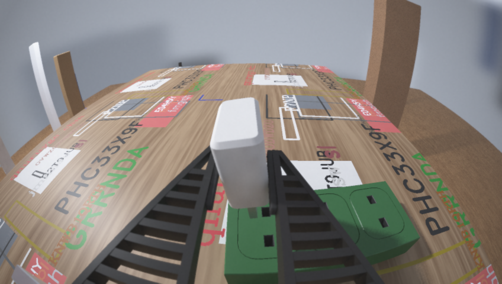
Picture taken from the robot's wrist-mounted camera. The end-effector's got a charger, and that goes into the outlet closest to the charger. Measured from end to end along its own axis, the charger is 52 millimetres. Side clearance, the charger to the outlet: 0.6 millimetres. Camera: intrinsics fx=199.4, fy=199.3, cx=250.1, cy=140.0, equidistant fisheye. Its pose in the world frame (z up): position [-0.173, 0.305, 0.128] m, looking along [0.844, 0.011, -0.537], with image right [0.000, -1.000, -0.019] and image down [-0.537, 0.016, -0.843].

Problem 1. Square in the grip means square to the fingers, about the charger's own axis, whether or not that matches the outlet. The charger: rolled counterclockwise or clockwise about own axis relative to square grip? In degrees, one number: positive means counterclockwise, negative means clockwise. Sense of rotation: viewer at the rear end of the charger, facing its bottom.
3
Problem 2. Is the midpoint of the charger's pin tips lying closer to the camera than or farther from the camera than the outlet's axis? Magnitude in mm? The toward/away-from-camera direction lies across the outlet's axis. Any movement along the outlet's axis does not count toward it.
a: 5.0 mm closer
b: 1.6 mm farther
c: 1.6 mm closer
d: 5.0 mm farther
d
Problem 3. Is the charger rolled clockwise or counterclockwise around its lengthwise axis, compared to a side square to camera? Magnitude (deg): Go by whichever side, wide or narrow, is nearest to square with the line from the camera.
clockwise, 7 degrees
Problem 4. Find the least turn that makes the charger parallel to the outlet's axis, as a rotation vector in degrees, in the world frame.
[6, 2, 0]
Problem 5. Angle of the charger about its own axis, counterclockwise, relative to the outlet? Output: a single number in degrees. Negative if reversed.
0
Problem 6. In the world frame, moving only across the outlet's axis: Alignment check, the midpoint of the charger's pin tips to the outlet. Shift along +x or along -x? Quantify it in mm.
-x, 5.5 mm
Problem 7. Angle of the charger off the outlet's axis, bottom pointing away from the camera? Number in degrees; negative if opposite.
3
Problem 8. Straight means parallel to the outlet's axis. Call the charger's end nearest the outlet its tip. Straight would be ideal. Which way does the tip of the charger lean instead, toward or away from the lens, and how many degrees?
Away from the lens, 3°
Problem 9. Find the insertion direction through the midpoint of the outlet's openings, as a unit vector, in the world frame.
[0.00, 0.00, -1.00]
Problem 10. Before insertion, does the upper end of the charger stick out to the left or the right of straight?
left
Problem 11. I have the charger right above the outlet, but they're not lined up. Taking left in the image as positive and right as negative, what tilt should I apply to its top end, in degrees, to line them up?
-6°
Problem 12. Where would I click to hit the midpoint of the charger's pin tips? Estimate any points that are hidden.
[253, 197]
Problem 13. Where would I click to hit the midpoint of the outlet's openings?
[267, 225]
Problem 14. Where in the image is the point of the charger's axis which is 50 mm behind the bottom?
[237, 119]
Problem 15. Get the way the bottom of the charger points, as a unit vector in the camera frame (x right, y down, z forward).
[0.13, 0.81, 0.57]
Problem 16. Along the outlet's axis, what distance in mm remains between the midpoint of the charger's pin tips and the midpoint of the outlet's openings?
20.8 mm
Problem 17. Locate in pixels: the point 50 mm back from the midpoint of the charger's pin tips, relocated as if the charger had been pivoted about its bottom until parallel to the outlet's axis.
[251, 116]
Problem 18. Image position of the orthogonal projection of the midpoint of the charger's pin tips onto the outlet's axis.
[269, 205]
